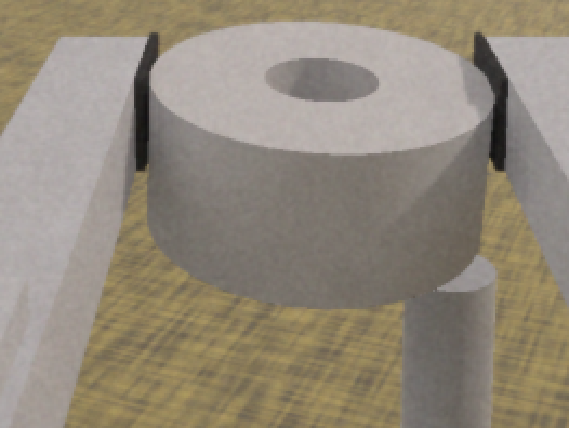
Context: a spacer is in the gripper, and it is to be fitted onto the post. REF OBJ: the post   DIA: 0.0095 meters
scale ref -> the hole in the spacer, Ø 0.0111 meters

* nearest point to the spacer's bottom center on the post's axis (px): (451, 201)
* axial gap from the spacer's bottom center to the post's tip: 7.5 mm
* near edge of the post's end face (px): (452, 291)
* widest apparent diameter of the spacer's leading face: 333 px
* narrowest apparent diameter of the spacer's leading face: 163 px
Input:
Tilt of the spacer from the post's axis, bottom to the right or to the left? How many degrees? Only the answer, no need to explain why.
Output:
left, 3°
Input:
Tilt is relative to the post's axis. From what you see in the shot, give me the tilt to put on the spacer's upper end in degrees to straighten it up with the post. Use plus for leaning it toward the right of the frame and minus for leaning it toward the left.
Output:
-3°
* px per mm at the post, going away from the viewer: 4.5
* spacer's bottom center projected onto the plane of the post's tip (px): (313, 288)
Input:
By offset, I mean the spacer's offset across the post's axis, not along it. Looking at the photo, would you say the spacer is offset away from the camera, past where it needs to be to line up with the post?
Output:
No
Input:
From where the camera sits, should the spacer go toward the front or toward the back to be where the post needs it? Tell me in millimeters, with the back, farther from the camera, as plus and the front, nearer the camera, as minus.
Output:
+5.3 mm
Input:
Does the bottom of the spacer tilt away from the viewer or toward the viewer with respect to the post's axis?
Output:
away
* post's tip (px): (450, 269)
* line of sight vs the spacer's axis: 62°
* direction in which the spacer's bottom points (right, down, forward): [-0.05, 0.97, 0.25]
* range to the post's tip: 13.5 cm
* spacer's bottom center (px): (313, 218)
